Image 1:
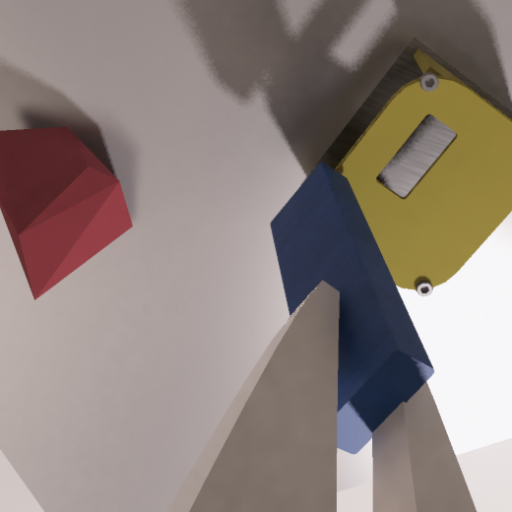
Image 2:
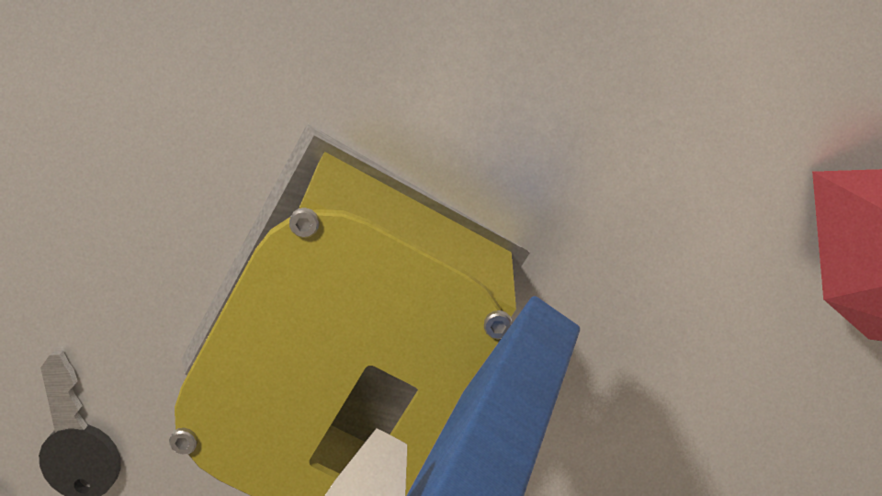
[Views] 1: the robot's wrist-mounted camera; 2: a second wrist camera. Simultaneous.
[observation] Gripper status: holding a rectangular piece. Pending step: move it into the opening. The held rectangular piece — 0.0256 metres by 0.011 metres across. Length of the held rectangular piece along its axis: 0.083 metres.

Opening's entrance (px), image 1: (416, 157)
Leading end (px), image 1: (308, 202)
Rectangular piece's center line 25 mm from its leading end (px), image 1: (323, 246)
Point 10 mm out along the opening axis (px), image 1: (420, 168)
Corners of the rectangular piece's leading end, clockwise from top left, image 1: (321, 161), (349, 179), (297, 241), (268, 224)
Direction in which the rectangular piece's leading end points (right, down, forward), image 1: [-0.22, -0.45, 0.87]
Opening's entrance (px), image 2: (362, 427)
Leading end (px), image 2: (520, 362)
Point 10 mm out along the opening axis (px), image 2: (358, 454)
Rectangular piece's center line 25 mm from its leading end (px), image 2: (495, 416)
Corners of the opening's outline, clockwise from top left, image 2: (368, 363), (420, 389), (358, 489), (306, 464)
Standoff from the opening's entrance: 3.6 mm
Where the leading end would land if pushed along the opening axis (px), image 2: (519, 353)
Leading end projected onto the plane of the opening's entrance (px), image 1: (309, 197)
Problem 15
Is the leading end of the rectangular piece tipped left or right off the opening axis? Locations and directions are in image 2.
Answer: Right
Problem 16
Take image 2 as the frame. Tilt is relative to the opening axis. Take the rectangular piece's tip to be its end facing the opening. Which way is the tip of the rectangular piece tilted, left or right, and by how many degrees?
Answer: Right, 12 degrees
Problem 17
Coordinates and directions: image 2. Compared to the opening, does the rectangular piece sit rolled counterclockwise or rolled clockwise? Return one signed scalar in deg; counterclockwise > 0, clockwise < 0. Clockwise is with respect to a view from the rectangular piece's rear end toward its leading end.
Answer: -2
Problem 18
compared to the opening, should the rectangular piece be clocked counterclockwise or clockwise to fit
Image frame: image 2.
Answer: counterclockwise
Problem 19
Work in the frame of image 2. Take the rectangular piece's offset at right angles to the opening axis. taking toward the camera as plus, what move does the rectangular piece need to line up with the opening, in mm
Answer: -18.2 mm
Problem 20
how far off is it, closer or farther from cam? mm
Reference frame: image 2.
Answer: closer, 18.2 mm
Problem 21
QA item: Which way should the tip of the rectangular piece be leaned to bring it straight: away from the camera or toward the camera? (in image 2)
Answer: The tip should be leaned 5° toward the camera.
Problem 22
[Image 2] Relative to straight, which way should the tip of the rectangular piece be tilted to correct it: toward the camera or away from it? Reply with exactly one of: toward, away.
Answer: toward
